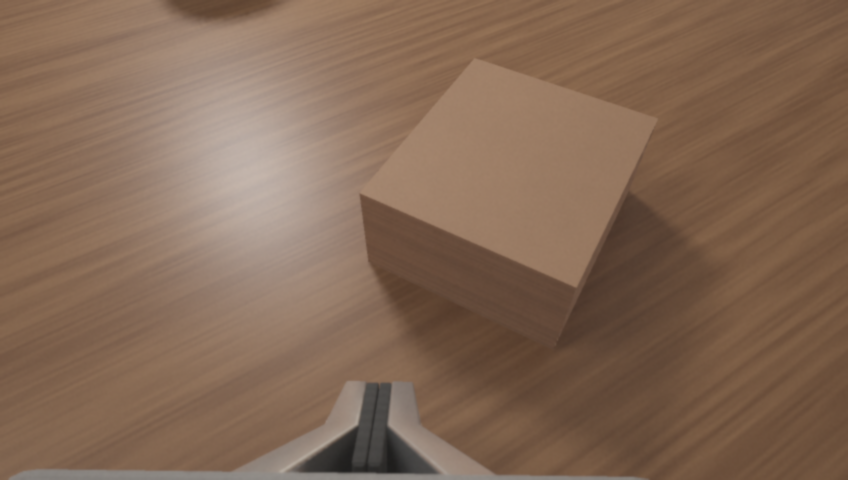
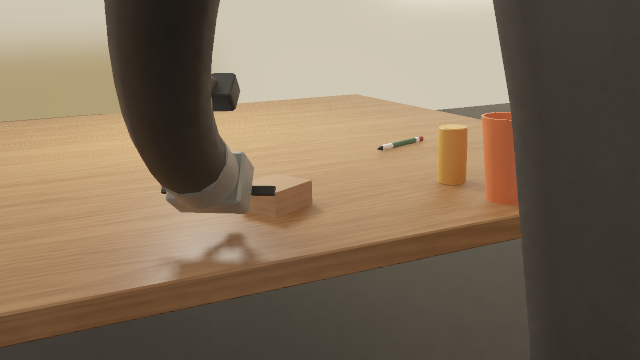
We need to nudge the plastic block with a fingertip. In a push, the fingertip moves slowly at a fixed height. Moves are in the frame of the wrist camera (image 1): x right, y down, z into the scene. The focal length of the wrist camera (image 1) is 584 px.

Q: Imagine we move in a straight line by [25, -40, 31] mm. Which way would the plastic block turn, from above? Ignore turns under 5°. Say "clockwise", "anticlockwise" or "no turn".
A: no turn

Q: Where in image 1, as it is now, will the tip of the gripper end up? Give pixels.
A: [481, 223]

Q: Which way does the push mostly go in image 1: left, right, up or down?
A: up

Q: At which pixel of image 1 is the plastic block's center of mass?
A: [510, 191]
